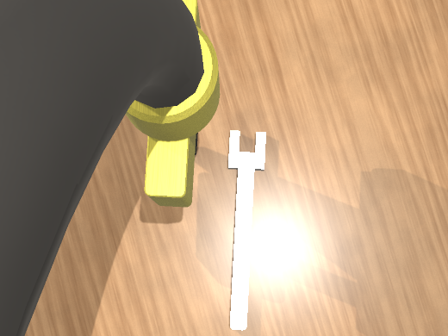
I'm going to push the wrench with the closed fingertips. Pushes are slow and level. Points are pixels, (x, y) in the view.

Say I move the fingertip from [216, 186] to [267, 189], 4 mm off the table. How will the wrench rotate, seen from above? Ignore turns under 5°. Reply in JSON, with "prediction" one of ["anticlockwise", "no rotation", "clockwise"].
{"prediction": "clockwise"}
